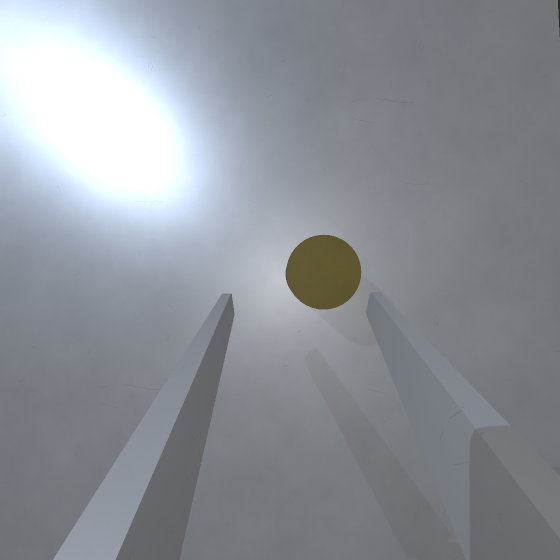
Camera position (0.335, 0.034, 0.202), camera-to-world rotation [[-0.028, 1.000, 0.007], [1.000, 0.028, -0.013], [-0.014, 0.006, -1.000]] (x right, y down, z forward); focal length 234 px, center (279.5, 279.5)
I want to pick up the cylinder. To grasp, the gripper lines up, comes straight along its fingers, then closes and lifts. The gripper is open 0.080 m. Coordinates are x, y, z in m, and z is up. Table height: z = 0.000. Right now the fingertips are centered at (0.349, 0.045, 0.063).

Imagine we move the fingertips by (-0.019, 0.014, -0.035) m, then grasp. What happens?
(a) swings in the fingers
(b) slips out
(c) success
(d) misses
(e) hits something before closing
c

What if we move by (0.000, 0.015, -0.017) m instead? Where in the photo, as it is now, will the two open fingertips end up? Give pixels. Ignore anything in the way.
(260, 301) and (380, 300)

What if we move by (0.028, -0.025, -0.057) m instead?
(217, 328) and (312, 328)
